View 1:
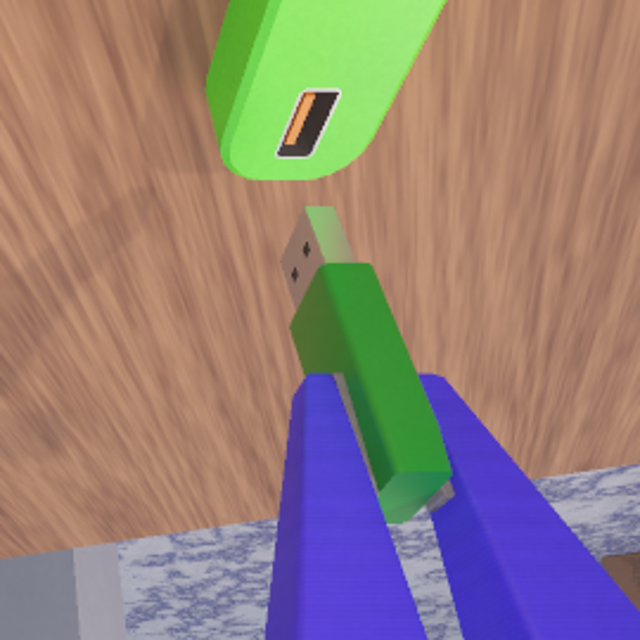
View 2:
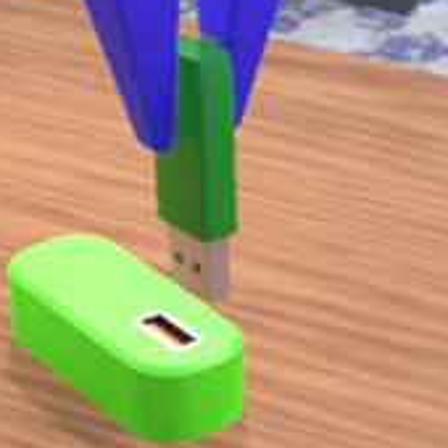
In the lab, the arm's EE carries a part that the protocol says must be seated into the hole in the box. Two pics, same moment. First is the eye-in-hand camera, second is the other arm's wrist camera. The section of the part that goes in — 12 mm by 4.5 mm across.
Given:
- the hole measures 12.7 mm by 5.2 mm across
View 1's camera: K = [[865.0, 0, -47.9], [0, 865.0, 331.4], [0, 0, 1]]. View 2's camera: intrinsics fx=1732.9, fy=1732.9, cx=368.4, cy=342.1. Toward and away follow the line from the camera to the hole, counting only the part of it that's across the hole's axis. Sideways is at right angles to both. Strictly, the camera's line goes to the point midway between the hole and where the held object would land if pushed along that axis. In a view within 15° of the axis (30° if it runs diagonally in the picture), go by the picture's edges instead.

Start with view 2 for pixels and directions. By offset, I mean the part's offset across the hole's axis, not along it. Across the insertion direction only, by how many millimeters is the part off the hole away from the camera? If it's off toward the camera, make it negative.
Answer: -7.9 mm
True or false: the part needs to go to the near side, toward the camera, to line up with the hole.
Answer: False
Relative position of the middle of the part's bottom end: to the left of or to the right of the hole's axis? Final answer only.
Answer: right
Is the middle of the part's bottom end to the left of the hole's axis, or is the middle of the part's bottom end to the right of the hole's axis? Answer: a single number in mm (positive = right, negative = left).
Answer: 5.7
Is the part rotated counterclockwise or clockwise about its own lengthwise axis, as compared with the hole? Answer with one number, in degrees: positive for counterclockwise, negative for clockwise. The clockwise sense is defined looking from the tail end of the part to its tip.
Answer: 0
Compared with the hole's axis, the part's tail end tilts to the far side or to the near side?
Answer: far side
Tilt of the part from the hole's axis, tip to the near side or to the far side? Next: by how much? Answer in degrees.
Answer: 3 deg to the near side
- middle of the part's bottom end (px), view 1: (305,234)
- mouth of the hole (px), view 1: (306,124)
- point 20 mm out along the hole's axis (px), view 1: (340,227)
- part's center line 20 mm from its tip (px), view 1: (344,340)
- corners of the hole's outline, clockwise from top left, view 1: (303,90), (340,90), (309,156), (276,156)
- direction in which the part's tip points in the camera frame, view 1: [-0.01, -0.79, 0.61]
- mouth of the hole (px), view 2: (168,330)
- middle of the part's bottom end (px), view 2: (200,289)
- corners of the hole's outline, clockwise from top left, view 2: (136,320), (160,312), (201,340), (177,349)
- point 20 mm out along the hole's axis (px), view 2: (166,232)
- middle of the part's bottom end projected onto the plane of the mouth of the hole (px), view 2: (200,352)
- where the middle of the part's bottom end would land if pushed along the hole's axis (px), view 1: (286,171)
